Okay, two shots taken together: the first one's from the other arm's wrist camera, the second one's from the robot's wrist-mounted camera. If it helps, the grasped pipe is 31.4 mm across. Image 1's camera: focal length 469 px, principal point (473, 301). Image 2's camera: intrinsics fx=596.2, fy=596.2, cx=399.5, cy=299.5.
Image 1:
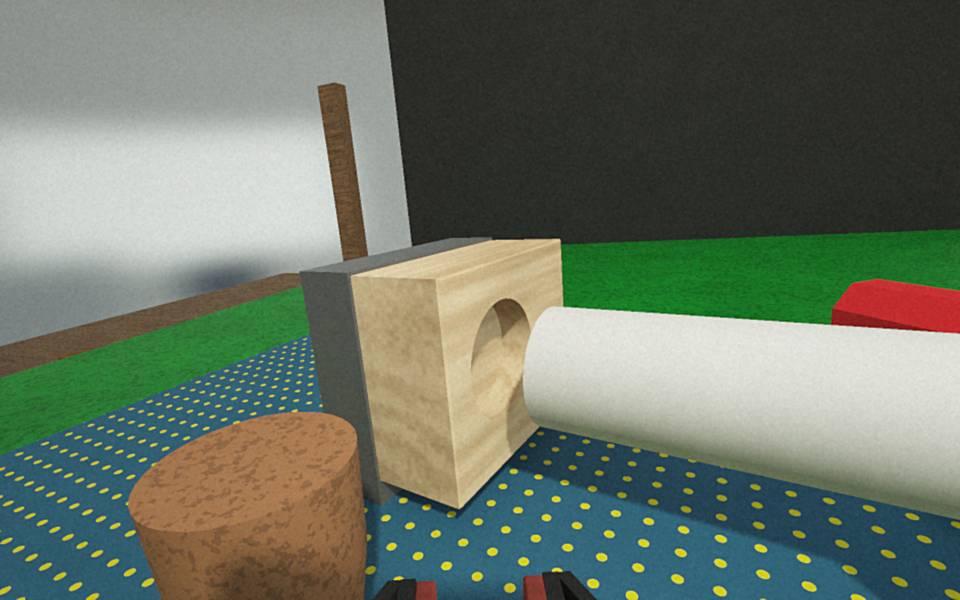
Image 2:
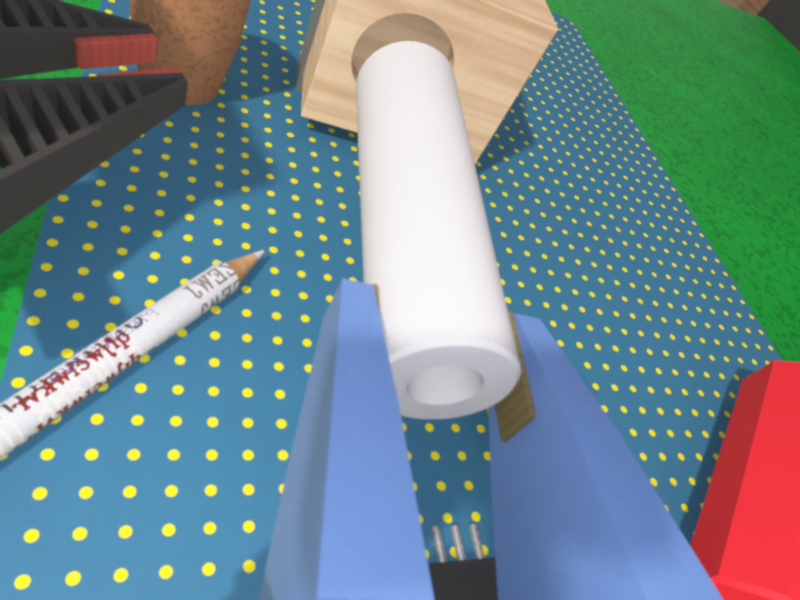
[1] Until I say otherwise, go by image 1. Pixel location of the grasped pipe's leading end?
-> (550, 366)
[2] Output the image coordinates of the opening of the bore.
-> (504, 358)
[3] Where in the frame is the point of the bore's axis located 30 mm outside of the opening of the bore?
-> (611, 374)
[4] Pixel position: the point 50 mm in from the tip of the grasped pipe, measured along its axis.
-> (776, 398)
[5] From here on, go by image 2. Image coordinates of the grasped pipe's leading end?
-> (405, 88)
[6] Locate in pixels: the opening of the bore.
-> (402, 64)
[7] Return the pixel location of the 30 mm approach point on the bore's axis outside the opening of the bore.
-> (410, 118)
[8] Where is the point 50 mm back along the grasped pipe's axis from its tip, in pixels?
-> (419, 196)
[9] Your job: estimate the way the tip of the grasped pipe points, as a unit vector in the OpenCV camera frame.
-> [-0.07, -0.78, 0.62]
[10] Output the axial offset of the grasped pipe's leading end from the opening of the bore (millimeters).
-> 14 mm
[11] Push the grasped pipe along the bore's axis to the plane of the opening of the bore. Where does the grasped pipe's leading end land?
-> (402, 64)
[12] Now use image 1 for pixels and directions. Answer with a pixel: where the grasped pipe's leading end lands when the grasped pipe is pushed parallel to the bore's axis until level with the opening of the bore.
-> (504, 359)
